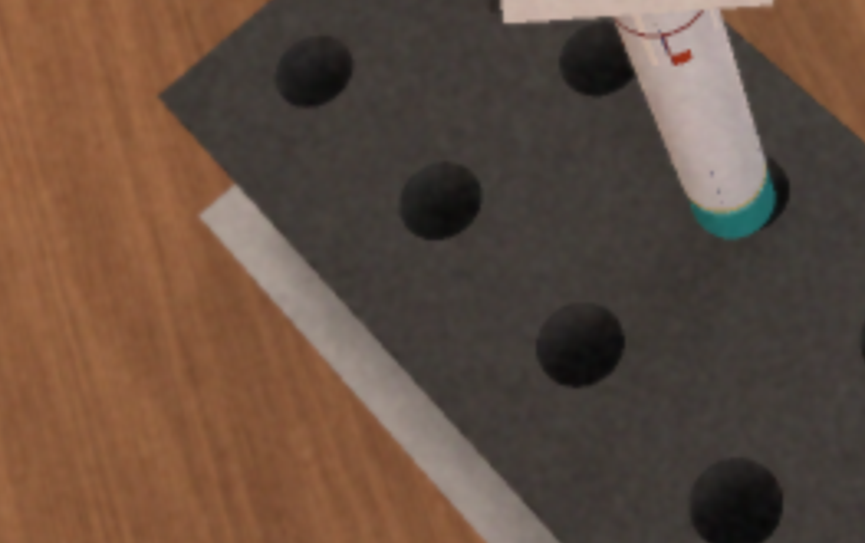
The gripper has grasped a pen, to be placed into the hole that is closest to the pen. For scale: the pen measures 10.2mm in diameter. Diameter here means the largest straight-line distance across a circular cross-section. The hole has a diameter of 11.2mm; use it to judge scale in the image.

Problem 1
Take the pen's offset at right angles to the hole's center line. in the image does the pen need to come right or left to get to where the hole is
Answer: right
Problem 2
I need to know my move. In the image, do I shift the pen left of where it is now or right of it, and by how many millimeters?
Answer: Right of it, 1.7 mm
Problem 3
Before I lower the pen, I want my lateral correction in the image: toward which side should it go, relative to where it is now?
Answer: The right.
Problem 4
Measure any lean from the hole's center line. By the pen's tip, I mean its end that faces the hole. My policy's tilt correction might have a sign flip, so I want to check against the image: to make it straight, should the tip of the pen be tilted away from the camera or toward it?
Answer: The tip should be tilted toward the camera.
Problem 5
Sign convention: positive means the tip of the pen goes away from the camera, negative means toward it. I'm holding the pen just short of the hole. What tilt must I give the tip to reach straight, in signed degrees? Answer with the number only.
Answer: -2
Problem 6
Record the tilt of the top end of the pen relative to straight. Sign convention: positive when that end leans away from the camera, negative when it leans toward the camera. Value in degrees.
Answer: -2°
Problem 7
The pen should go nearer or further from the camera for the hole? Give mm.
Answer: Further, 3.1 mm.
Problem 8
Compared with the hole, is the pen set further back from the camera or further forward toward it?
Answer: Further forward
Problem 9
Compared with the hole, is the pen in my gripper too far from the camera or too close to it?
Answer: It's too close to the camera.
